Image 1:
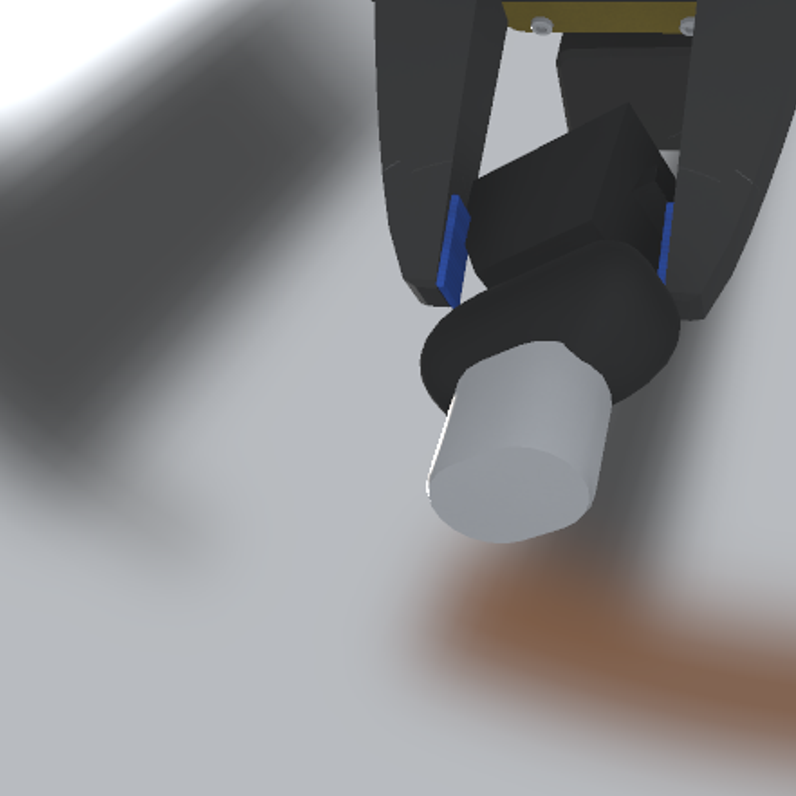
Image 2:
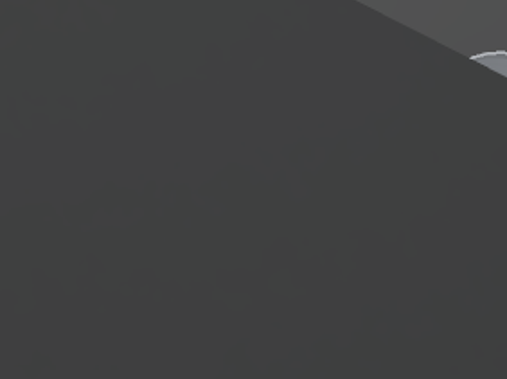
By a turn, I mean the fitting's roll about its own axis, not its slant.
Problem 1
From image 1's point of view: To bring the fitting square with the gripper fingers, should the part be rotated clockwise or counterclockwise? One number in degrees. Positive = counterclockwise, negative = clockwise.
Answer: -27.6
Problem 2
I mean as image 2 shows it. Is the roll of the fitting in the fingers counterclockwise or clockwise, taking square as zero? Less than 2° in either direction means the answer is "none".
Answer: clockwise
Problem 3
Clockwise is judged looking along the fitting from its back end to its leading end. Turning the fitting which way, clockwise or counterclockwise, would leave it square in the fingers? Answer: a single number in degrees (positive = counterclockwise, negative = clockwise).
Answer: 27.6
